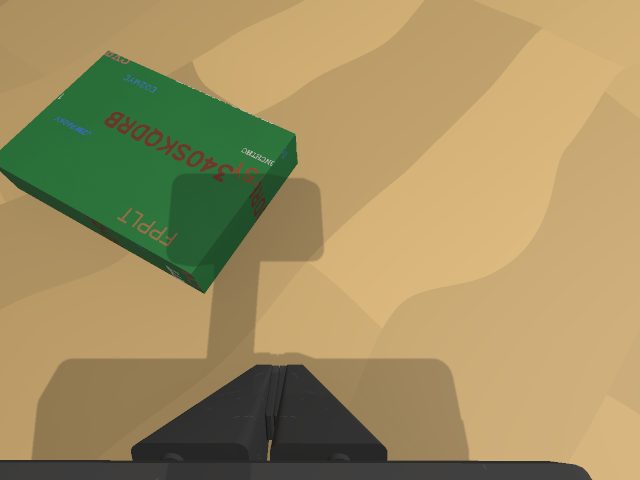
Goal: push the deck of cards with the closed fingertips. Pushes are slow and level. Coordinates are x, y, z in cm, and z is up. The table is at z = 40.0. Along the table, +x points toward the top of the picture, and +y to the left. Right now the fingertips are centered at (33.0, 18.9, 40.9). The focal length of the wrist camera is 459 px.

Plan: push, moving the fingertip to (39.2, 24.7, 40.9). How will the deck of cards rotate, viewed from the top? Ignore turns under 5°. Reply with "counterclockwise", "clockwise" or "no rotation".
clockwise
